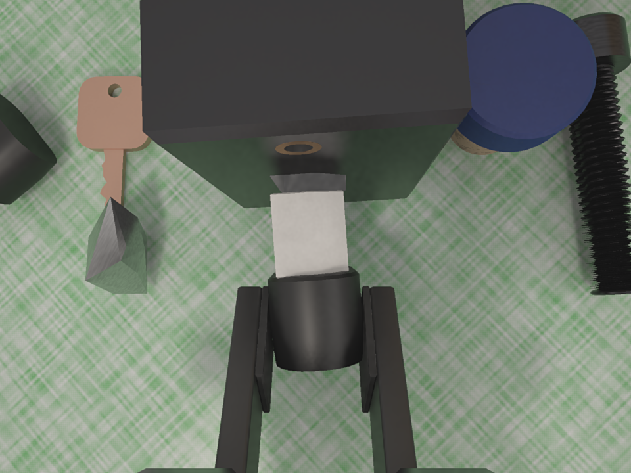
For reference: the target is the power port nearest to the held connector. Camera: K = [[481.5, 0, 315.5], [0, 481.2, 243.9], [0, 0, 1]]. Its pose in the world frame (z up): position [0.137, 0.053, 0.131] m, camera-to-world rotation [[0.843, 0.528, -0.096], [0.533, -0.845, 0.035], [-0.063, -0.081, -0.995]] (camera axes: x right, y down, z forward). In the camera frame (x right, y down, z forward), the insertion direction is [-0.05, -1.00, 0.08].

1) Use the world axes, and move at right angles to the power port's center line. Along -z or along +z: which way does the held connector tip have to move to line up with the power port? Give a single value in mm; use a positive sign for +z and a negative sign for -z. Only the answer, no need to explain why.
-2.7

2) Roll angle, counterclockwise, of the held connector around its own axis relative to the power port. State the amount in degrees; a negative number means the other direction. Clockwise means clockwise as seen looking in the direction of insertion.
-4

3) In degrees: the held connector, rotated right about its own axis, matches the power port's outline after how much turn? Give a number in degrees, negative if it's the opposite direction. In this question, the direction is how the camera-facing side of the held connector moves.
-4

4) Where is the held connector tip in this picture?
(307, 195)

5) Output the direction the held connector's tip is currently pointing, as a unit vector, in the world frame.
[-0.58, 0.80, 0.11]

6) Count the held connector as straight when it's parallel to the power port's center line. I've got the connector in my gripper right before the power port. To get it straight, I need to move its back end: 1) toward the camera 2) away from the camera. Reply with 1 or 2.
1

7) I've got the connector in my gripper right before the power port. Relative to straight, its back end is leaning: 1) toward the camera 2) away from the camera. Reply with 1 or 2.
2

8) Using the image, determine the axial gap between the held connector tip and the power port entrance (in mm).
2.7 mm

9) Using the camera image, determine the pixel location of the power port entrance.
(311, 185)

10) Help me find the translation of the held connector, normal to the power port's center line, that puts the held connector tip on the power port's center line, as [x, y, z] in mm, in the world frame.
[0.6, 0.4, -2.7]

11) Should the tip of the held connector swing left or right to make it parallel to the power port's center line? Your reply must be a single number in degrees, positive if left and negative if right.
-1

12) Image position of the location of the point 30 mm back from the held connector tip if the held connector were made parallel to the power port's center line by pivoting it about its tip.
(315, 339)

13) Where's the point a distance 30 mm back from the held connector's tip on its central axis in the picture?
(317, 336)

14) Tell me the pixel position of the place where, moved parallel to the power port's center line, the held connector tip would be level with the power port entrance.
(307, 183)

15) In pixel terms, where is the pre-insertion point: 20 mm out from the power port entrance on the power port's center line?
(316, 277)

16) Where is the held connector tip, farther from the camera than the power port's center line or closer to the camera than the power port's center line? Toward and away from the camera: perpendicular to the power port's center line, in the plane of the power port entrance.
Closer

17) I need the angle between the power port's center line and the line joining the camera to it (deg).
78°

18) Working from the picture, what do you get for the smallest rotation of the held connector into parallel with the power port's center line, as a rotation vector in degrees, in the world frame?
[-5, -4, -1]
